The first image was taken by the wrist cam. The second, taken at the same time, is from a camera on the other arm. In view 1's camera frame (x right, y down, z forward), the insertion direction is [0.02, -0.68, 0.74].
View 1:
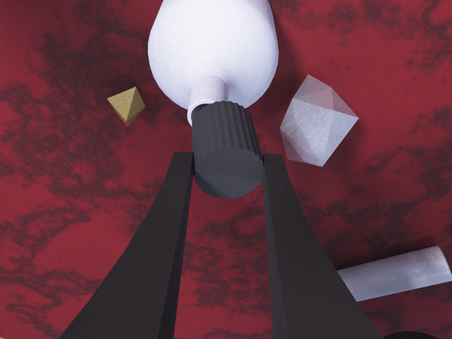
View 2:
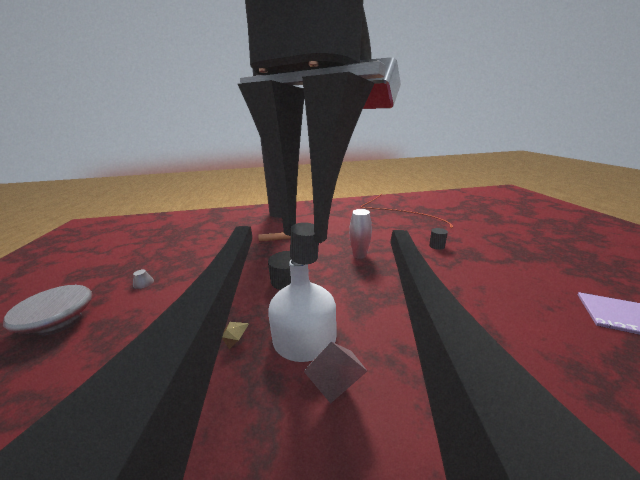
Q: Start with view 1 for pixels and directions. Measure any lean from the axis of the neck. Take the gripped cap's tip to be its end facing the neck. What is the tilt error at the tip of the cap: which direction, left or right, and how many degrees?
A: Left, 7°
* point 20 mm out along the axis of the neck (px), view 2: [296, 238]
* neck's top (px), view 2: [298, 261]
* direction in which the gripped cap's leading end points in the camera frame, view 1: [-0.10, -0.67, 0.73]
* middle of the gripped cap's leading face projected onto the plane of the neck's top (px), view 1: [222, 117]
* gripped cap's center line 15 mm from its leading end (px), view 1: [226, 155]
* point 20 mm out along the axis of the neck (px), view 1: [203, 154]
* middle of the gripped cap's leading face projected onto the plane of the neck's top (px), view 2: [304, 263]
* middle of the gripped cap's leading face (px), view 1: [222, 126]
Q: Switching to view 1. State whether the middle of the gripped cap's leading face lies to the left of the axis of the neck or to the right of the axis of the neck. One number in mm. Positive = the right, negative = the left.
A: 5.4
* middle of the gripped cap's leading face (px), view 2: [303, 256]
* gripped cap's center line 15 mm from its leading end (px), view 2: [304, 239]
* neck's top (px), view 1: [207, 117]
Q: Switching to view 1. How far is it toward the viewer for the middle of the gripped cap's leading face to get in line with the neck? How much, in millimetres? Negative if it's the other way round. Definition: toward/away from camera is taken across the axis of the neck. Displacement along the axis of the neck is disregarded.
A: -0.5
